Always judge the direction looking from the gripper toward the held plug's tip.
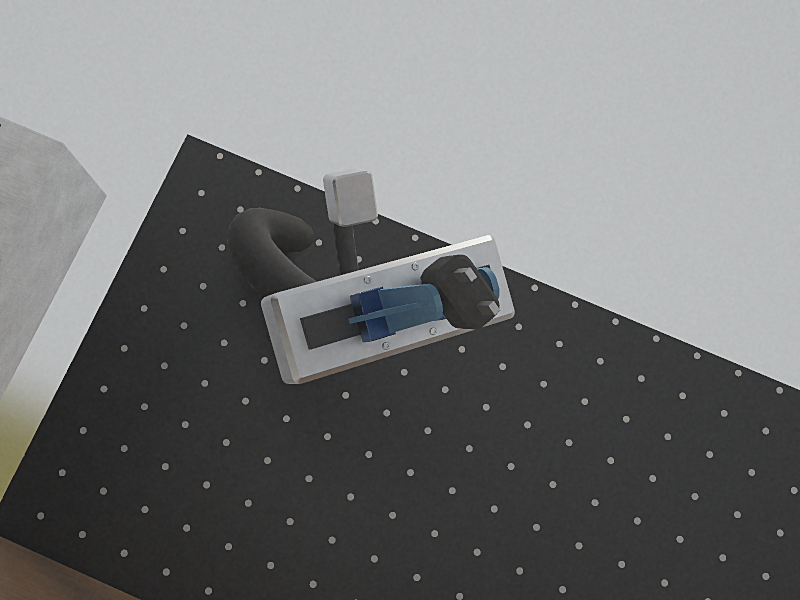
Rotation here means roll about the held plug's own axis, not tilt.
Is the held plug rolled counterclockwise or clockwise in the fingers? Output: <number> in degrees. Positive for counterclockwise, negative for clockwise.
-22

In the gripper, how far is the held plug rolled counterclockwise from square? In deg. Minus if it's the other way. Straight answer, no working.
-22
